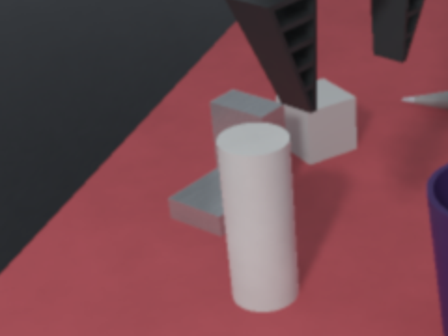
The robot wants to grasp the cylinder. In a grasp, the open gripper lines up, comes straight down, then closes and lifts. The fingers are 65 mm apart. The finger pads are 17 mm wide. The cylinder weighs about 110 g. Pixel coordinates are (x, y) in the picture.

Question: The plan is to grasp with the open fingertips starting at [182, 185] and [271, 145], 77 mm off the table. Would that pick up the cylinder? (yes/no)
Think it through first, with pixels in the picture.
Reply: Way in: clear.
The fingers overlap it by 25 mm from their tips.
They meet a corner or a slope.
That's too steep for friction to hold.
Answer: no
